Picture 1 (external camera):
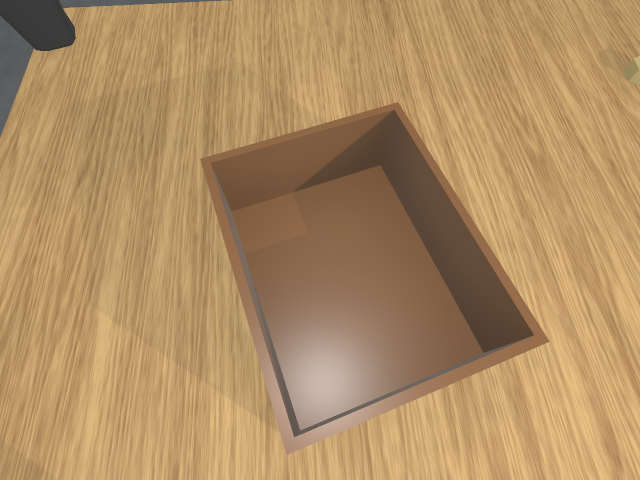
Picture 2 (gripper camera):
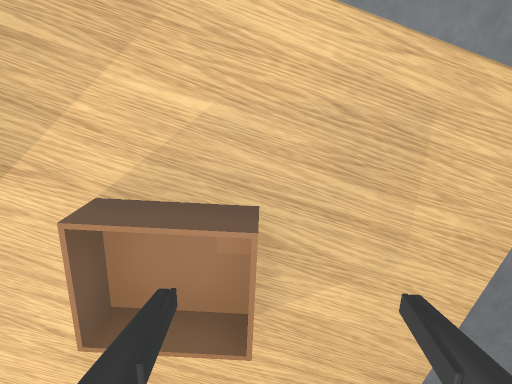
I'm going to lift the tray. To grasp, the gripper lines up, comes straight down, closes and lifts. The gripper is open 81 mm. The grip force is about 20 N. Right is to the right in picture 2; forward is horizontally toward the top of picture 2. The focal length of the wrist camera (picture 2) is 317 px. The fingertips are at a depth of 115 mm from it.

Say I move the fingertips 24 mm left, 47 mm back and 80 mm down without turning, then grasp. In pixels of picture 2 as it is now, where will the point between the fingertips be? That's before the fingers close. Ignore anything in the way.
(239, 282)

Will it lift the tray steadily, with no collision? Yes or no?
No
